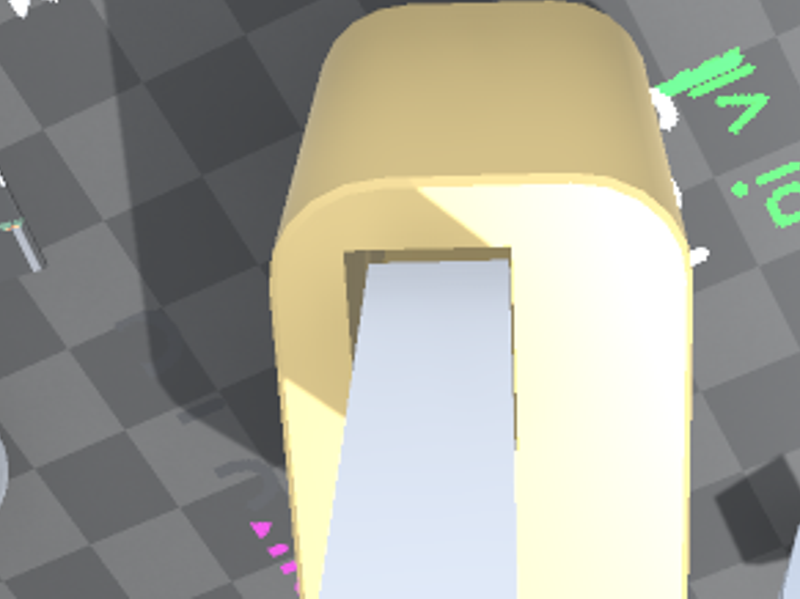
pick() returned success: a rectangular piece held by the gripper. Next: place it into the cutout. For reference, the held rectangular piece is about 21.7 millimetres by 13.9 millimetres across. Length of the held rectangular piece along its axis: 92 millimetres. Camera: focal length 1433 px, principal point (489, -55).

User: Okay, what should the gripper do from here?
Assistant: Move the rectangular piece 1.1 mm left. Then push it straight in.
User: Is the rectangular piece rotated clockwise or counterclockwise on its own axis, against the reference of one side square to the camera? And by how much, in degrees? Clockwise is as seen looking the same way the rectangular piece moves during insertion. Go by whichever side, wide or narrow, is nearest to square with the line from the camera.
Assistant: 5 degrees counterclockwise
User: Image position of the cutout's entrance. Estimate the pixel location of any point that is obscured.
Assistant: (433, 353)
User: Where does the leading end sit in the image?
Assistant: (443, 354)
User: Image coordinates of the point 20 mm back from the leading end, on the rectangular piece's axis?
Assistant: (436, 491)
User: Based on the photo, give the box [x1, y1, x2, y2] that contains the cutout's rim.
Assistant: [343, 246, 517, 454]
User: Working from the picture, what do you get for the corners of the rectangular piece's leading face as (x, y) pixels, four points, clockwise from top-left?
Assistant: (368, 263), (509, 259), (514, 441), (381, 444)
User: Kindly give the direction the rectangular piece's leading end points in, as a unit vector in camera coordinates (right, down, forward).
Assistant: [0.00, -0.33, 0.94]
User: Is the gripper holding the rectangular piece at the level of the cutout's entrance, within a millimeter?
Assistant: yes
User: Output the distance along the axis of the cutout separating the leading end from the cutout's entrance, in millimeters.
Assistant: 0.2
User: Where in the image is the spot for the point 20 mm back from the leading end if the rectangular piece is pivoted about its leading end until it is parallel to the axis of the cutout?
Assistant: (436, 491)
